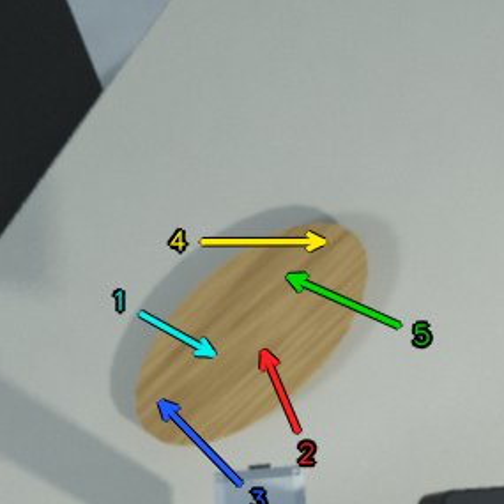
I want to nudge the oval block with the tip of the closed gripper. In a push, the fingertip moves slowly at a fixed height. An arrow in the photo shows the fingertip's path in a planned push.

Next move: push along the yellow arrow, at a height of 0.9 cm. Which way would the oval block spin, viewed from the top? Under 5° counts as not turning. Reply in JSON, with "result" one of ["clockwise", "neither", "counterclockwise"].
{"result": "clockwise"}
